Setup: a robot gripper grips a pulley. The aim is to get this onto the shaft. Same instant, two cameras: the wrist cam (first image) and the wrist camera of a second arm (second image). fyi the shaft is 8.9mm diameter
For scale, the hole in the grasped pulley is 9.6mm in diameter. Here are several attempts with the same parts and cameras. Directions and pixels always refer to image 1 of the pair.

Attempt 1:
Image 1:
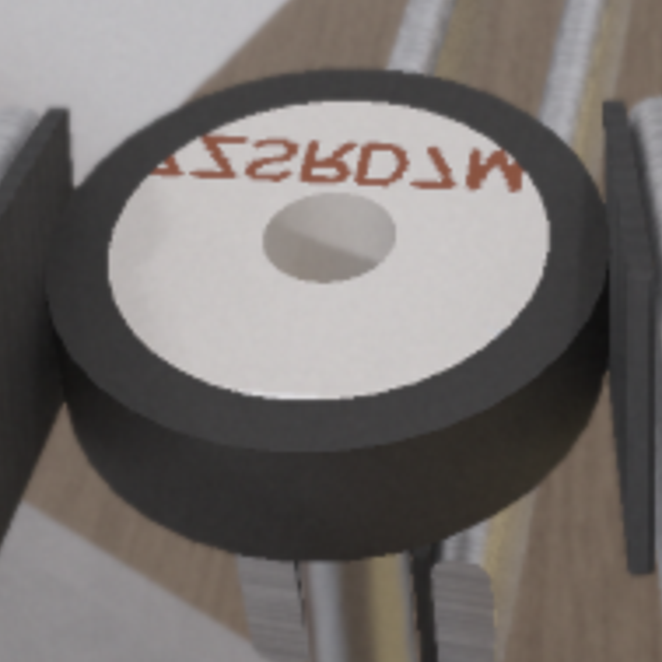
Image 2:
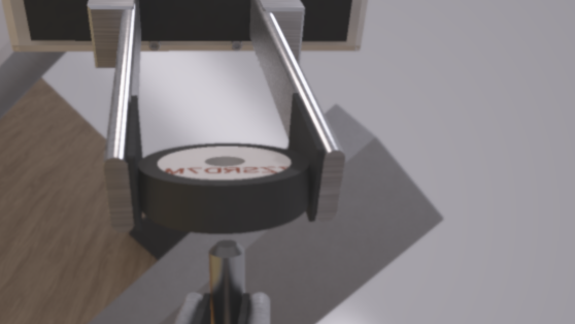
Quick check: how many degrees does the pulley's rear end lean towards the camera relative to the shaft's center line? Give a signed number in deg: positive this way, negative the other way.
0
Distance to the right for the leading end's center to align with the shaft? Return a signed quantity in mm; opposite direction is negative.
0.0
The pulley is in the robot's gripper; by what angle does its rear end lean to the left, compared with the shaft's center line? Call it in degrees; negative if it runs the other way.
0
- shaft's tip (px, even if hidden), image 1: [345, 445]
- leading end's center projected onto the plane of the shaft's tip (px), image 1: [345, 445]

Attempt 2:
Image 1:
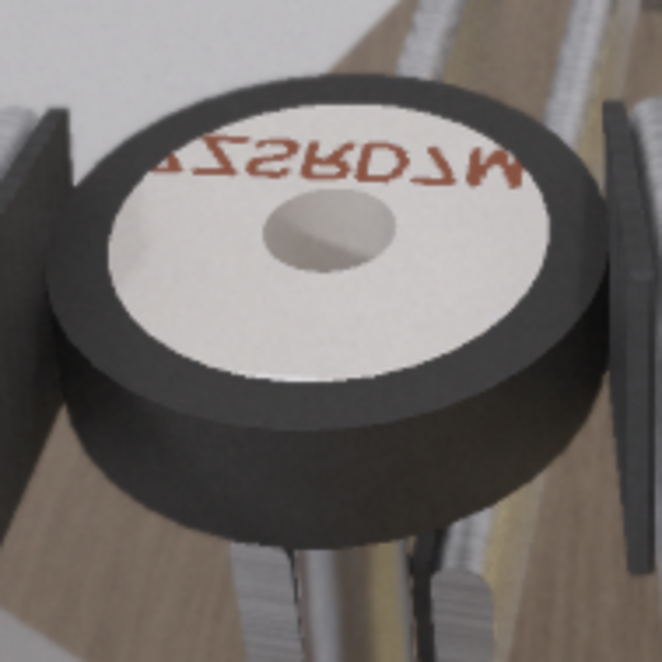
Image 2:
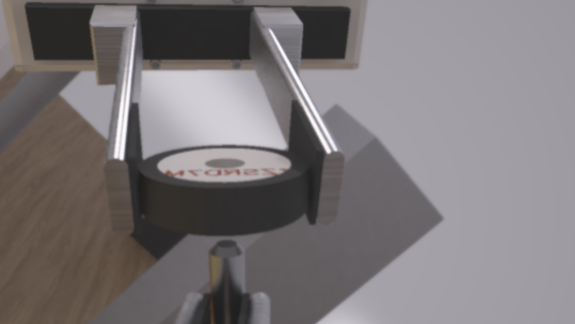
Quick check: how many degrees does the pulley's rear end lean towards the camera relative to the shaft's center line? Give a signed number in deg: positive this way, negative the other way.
0
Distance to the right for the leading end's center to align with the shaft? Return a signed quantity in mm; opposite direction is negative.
0.0
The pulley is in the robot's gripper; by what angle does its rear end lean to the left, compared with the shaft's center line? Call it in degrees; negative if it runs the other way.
0
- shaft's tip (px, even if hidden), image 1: [344, 445]
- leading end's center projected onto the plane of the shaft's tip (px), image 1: [344, 445]

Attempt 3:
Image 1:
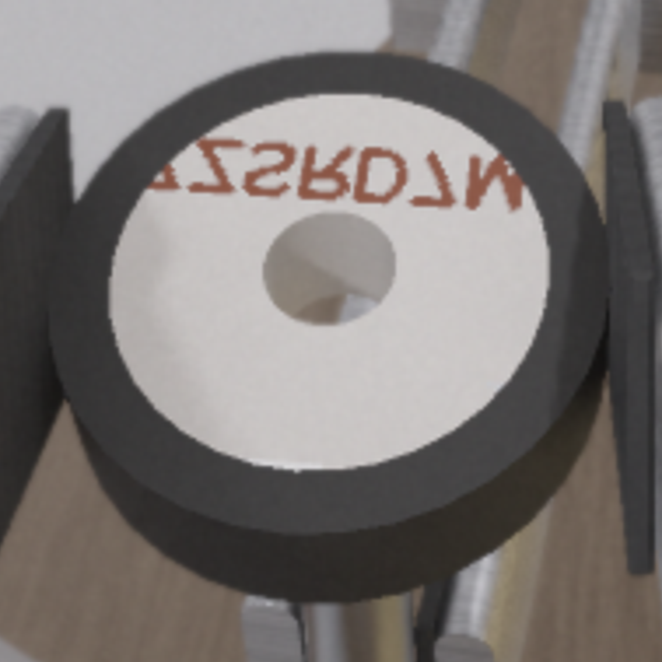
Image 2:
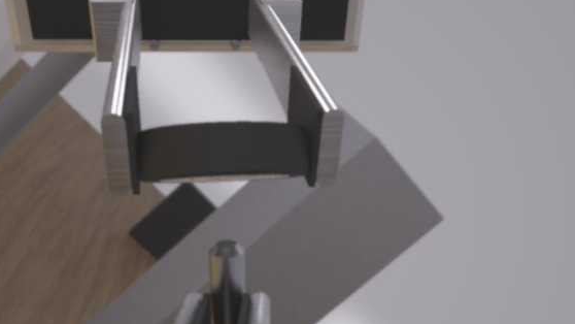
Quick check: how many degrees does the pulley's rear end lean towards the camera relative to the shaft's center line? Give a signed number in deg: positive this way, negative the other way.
+18
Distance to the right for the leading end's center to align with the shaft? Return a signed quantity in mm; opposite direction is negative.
0.0
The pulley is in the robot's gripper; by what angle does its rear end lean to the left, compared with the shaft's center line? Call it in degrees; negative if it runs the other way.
+2
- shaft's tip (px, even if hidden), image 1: [352, 515]
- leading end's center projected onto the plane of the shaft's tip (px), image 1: [352, 514]
